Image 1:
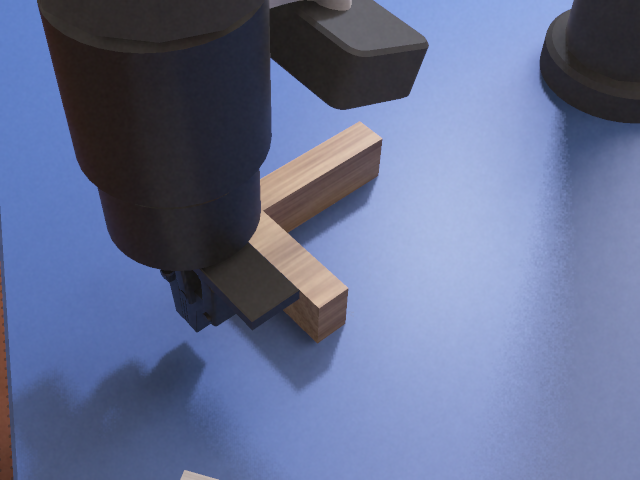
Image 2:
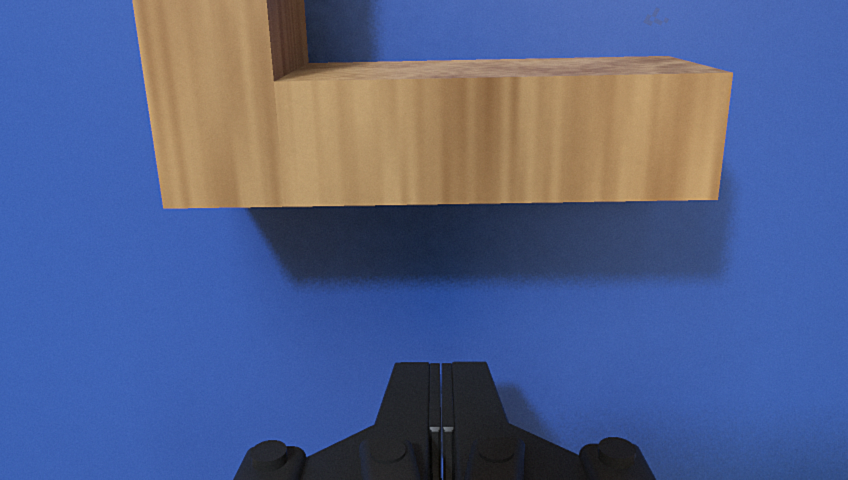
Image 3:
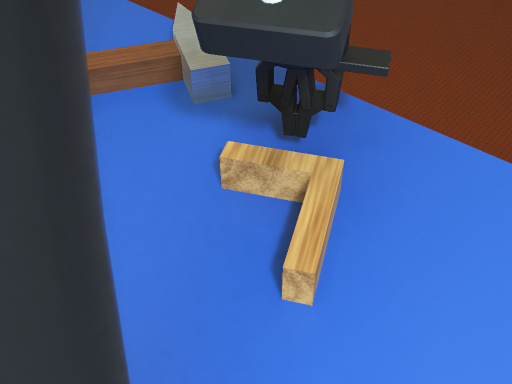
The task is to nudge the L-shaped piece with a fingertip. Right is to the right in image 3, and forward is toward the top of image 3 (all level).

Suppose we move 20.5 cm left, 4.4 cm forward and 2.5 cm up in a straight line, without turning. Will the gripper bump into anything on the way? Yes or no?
No
